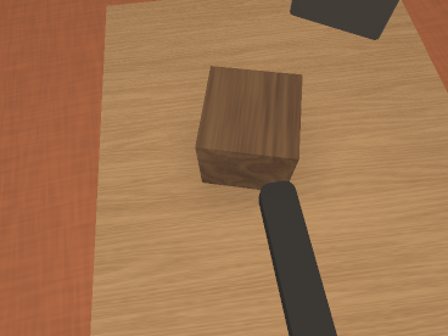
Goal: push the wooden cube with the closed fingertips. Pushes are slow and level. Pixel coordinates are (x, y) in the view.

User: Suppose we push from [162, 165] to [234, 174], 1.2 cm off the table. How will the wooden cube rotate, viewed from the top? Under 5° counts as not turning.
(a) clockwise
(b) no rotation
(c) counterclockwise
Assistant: c
